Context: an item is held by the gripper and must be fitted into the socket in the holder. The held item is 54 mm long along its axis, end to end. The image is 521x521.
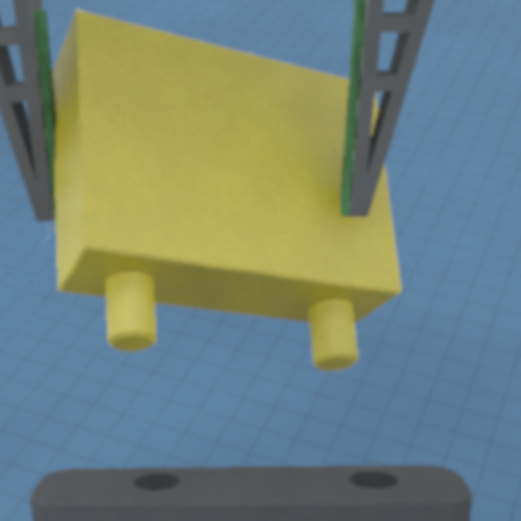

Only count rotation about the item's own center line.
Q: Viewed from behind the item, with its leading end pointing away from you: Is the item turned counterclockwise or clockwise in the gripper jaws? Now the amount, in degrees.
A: Counterclockwise, 27 degrees

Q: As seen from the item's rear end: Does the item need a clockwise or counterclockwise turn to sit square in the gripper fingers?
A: Clockwise

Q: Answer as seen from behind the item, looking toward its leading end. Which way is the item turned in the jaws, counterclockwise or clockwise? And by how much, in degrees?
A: Counterclockwise, 27 degrees

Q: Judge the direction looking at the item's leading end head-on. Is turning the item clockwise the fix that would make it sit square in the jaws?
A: No
